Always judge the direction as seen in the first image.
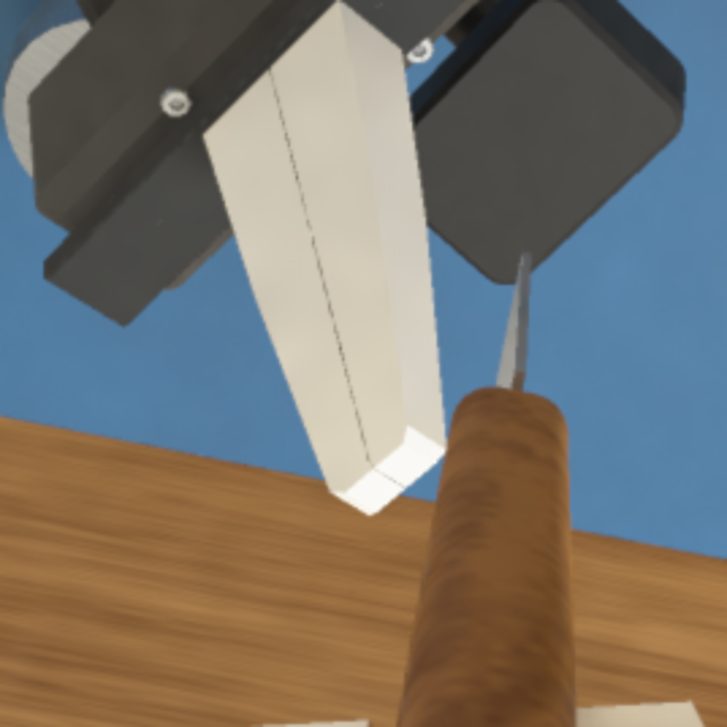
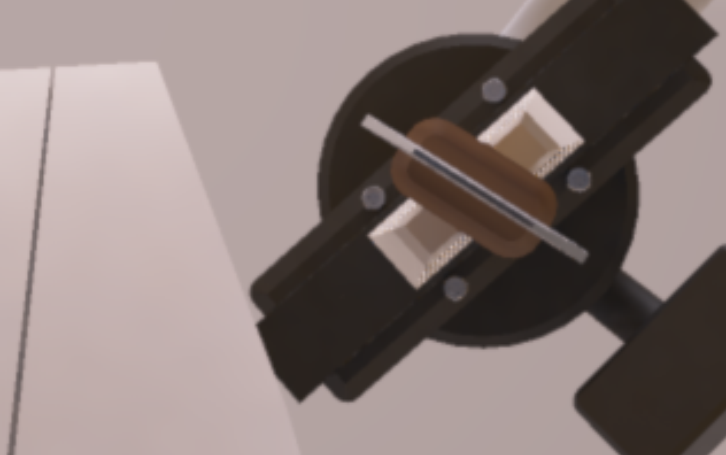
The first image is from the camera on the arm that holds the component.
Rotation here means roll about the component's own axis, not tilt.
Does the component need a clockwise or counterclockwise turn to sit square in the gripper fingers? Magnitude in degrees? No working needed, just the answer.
Counterclockwise, 15°

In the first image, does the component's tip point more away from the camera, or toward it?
Away

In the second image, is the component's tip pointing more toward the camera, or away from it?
Toward

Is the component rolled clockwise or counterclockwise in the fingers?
Clockwise
